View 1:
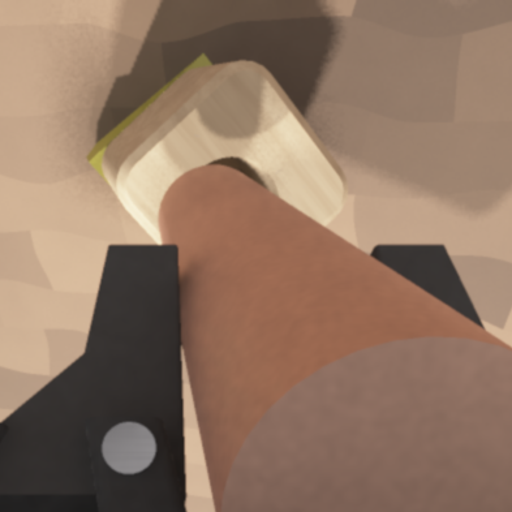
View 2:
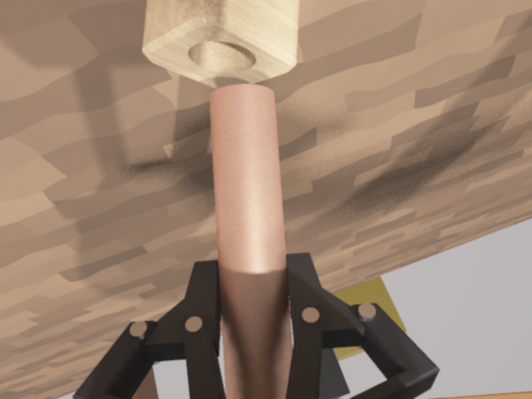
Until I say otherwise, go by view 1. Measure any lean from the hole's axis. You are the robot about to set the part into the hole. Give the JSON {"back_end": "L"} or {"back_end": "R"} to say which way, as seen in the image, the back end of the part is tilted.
{"back_end": "L"}
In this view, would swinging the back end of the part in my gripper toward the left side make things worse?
Yes
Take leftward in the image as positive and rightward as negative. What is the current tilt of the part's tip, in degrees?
-7°
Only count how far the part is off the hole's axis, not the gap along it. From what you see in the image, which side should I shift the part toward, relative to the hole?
The right
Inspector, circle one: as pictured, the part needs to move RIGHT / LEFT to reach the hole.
Right
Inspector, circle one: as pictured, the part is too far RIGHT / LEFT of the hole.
Left
